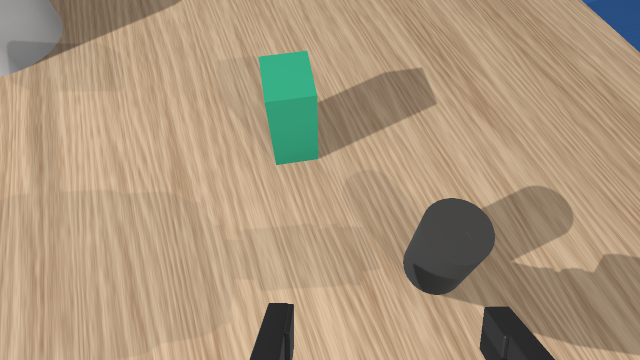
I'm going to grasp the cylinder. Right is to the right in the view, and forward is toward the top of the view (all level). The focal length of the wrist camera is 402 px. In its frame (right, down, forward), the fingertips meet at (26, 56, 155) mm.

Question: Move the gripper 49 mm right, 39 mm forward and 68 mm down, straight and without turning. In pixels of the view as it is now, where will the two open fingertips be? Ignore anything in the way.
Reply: (388, 278) and (513, 280)

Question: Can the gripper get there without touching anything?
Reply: No.

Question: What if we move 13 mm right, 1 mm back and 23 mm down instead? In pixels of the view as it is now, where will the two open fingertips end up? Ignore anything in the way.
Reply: (326, 337) and (492, 340)

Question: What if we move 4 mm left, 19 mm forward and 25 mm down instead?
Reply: (289, 293) and (445, 295)

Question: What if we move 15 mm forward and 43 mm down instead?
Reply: (300, 309) and (445, 312)
